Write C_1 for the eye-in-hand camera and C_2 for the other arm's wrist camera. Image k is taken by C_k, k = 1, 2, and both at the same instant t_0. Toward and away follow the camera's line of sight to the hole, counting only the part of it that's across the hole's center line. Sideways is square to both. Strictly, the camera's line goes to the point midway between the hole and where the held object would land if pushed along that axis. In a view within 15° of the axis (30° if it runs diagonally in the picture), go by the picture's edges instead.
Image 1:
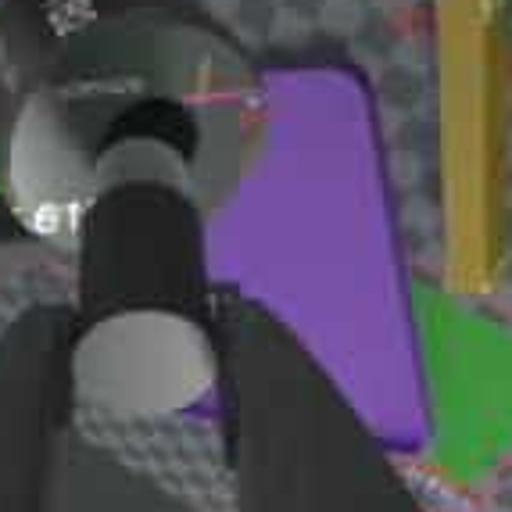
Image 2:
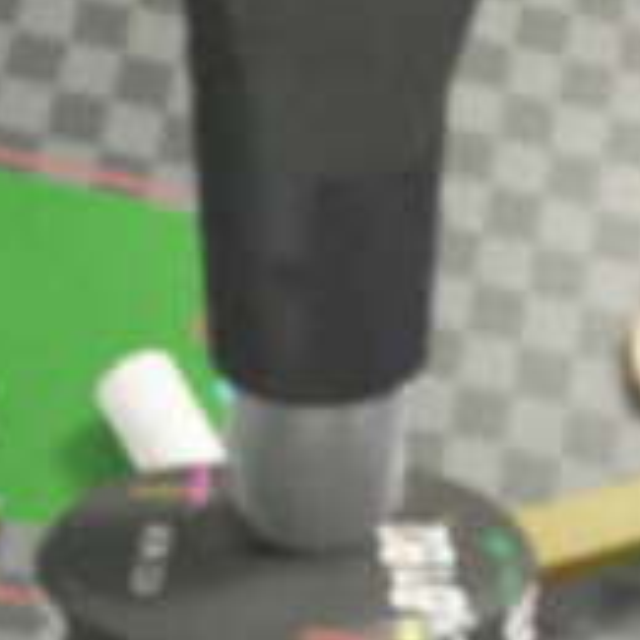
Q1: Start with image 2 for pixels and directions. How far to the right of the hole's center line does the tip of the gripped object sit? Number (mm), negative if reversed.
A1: 5
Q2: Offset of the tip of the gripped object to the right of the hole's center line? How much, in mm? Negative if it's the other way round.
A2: 5
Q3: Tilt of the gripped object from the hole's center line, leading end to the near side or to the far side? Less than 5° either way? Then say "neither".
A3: Far side
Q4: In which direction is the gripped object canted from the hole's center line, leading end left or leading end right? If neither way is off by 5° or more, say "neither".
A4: neither
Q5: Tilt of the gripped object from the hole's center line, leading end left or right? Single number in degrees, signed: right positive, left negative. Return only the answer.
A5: 0.7
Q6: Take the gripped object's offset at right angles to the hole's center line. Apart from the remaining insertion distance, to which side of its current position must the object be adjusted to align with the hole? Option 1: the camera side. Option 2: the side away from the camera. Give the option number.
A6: 2
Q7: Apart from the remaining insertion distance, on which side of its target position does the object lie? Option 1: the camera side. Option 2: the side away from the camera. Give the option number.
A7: 1
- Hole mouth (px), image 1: [150, 145]
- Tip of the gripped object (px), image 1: [140, 171]
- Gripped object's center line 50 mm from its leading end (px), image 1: [143, 321]
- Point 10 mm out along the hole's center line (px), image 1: [165, 170]
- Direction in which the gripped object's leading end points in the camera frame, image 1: [0.00, -0.68, 0.73]
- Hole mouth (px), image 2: [279, 520]
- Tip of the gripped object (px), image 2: [317, 507]
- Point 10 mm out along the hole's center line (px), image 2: [279, 442]
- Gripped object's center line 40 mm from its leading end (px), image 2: [318, 191]
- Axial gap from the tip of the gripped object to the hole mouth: 3 mm
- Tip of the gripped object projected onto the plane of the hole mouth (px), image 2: [317, 528]
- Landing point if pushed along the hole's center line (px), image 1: [136, 164]
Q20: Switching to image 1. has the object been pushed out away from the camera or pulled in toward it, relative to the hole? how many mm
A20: pushed out away from the camera, 3 mm
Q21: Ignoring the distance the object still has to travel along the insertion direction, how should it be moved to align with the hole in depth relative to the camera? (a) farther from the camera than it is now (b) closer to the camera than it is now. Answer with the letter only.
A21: b
